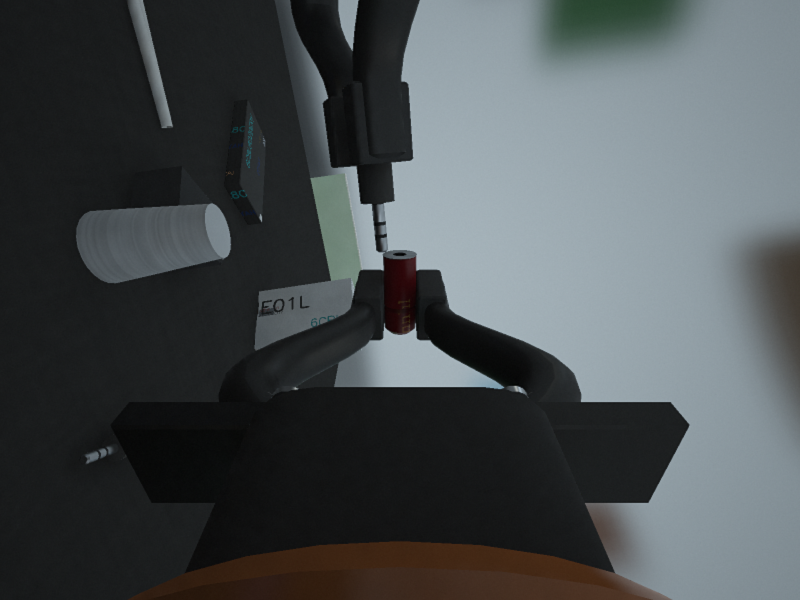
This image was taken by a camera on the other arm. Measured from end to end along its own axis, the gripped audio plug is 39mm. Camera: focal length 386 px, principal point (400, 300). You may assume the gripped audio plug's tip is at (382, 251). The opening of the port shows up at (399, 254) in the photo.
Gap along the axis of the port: 0.3 mm
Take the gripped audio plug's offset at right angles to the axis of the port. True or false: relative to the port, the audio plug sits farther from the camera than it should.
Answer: True
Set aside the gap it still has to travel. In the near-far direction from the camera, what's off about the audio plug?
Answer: It's too far from the camera.
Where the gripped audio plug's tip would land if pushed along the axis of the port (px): (382, 252)
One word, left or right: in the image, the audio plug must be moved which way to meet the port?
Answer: right
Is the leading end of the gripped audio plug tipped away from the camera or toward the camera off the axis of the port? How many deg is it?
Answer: Toward, 3°
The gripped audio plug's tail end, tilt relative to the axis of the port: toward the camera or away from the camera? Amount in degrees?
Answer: Away, 3°
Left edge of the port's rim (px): (392, 254)
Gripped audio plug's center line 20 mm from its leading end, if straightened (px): (380, 179)
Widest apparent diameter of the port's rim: 14 px
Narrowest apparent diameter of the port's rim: 4 px
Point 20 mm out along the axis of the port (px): (399, 181)
